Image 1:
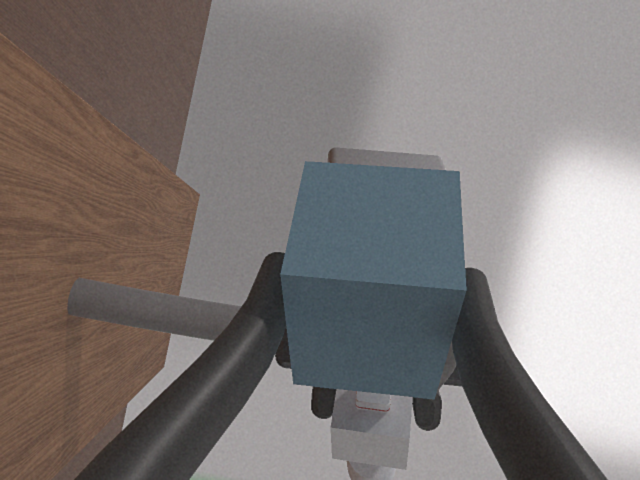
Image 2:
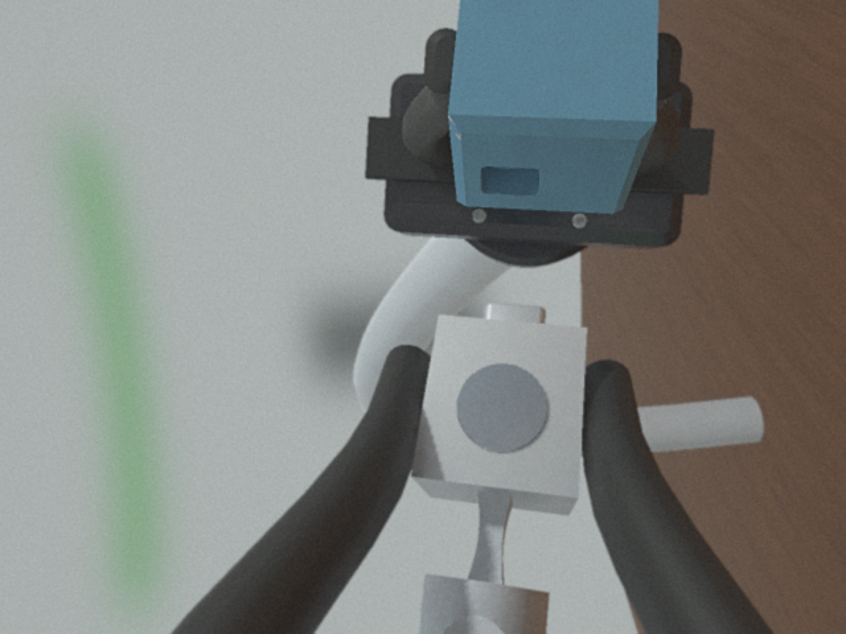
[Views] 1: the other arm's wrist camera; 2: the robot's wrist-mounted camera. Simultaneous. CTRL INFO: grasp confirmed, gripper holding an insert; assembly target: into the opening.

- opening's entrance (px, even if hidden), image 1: x=389, y=350
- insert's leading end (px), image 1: x=374, y=387
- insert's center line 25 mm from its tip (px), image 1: x=373, y=420
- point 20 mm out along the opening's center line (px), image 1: x=384, y=387
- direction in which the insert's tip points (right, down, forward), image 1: [-0.07, -0.62, -0.78]
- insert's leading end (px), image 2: x=516, y=314
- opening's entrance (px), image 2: x=510, y=182
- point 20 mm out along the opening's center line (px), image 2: x=502, y=283
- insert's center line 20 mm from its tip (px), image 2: x=503, y=429
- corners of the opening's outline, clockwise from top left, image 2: x=480, y=166, x=541, y=169, x=537, y=196, x=481, y=193
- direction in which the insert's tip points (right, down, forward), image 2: [0.14, -0.94, 0.31]
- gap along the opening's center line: 26.6 mm
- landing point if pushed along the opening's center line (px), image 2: x=525, y=174
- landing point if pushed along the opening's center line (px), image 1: x=379, y=337
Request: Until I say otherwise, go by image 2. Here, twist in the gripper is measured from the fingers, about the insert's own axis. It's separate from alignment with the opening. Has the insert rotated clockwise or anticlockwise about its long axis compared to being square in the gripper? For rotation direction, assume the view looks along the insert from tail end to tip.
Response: anticlockwise
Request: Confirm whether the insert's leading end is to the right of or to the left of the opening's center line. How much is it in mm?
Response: 2.7 mm right
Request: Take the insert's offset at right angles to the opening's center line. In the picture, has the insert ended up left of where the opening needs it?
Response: No
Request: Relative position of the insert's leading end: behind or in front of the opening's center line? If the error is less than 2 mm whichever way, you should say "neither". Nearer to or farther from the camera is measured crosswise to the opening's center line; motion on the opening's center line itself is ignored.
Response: in front
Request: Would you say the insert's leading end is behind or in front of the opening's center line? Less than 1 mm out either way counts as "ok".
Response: in front
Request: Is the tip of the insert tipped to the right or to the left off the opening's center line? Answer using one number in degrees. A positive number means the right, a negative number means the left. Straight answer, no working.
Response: 2
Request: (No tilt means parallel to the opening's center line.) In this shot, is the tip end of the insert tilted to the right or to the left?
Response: It's tilted to the right.
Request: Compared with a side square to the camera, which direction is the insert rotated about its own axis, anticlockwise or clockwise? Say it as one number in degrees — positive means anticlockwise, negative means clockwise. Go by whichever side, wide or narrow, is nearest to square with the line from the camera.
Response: 3
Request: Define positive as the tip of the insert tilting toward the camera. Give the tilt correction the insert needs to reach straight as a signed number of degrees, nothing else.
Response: 3
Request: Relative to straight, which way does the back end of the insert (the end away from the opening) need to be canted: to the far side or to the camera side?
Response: Far side
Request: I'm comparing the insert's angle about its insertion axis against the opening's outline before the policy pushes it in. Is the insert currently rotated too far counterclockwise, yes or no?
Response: Yes.
